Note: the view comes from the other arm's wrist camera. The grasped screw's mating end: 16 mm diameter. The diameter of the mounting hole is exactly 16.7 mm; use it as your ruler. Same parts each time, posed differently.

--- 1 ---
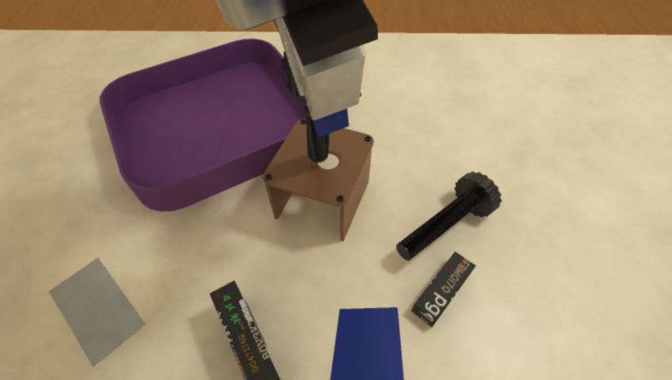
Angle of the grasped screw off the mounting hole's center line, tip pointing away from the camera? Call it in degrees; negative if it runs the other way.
10
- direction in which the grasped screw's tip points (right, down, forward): [-0.04, 0.45, 0.89]

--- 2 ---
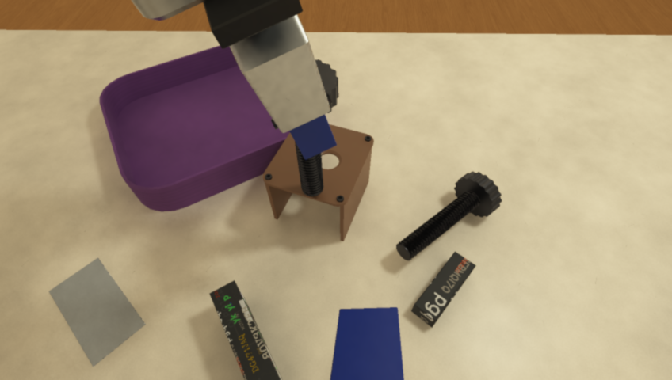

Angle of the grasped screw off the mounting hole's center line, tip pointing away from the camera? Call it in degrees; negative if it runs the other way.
0
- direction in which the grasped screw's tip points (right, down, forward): [0.01, 0.60, 0.80]

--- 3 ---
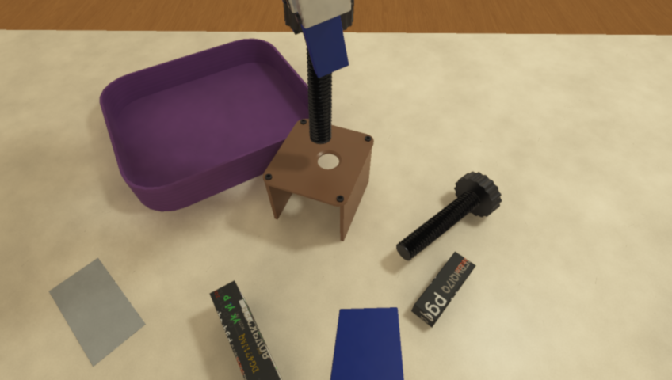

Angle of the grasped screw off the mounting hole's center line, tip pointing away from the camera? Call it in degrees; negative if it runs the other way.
-8
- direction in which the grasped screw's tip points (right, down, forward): [-0.02, 0.71, 0.70]

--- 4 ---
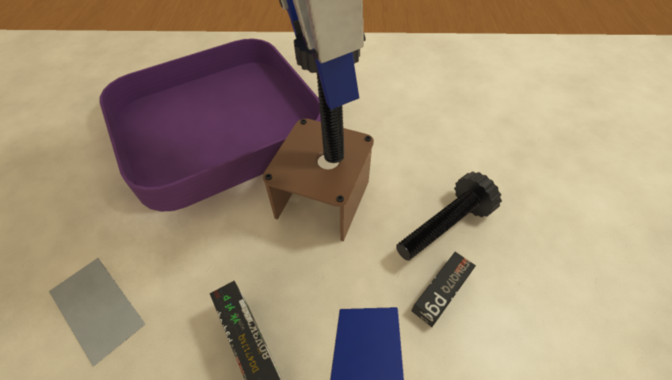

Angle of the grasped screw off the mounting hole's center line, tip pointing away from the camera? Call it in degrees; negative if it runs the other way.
-5
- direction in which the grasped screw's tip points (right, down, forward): [0.04, 0.67, 0.74]

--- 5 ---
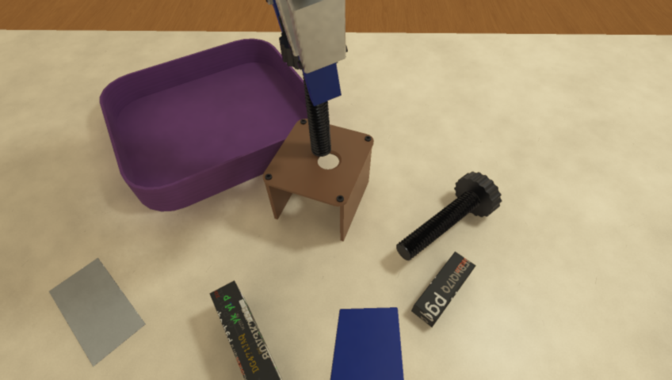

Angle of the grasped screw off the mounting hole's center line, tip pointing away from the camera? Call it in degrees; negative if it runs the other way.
-4
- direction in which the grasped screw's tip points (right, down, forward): [0.04, 0.66, 0.75]

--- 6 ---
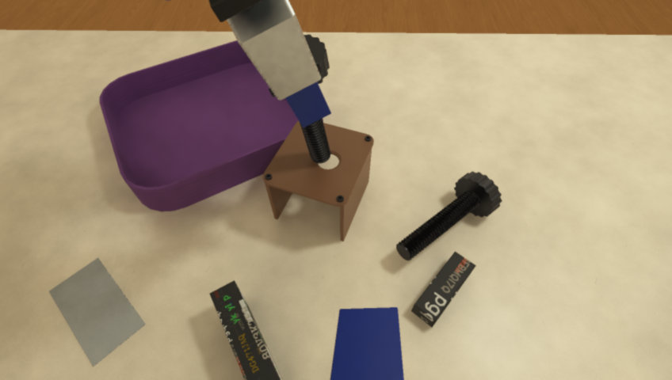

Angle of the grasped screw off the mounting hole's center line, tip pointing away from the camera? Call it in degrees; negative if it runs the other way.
4
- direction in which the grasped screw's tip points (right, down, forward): [0.14, 0.53, 0.84]

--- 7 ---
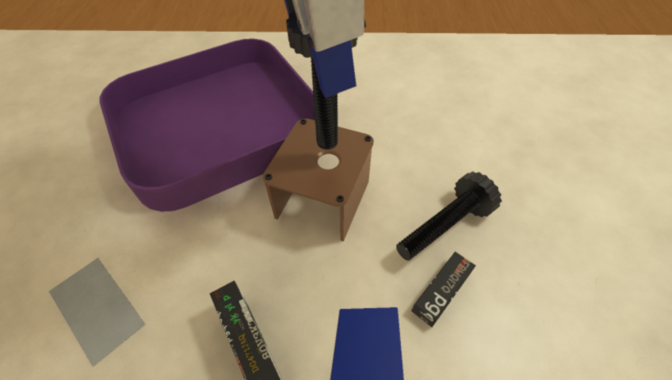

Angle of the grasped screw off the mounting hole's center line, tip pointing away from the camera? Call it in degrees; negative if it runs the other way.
0
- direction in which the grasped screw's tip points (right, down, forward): [0.01, 0.60, 0.80]

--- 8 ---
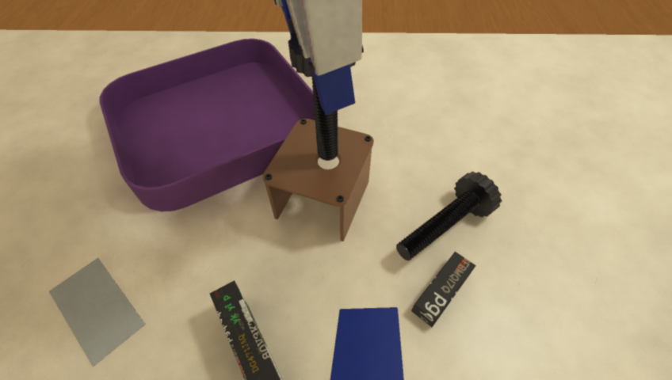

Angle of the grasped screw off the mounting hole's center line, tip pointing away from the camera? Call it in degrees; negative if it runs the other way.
0
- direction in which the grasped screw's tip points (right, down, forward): [0.01, 0.60, 0.80]
